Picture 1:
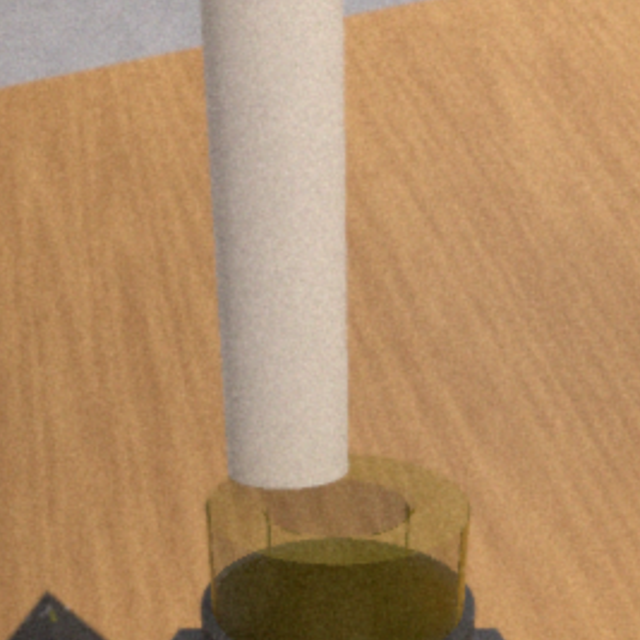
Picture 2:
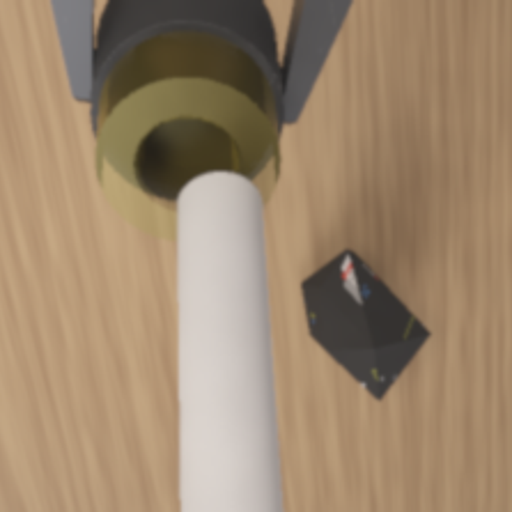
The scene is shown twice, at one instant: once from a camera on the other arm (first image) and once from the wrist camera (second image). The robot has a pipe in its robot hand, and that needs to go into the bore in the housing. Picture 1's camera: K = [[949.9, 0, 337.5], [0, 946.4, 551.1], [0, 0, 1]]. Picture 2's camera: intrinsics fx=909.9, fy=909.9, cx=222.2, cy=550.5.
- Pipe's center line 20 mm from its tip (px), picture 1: [282, 306]
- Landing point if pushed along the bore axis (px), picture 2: [219, 200]

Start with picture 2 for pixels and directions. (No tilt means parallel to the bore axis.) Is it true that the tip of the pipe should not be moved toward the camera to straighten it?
Yes
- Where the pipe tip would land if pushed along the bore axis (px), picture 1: [288, 482]
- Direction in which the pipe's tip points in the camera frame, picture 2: [-0.03, -0.90, 0.44]
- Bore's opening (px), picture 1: [337, 502]
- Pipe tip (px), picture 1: [288, 470]
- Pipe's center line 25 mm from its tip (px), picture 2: [224, 318]

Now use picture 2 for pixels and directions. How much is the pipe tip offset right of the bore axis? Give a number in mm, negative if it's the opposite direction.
5.3
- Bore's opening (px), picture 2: [188, 167]
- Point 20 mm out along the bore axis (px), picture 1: [338, 337]
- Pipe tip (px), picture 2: [219, 206]
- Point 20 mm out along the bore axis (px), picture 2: [189, 245]

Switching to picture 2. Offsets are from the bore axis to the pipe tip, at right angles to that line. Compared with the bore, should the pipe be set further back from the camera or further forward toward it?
Further forward

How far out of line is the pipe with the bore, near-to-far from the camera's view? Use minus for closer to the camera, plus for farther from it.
+6.9 mm
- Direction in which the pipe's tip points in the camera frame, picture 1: [0.01, 0.93, 0.37]
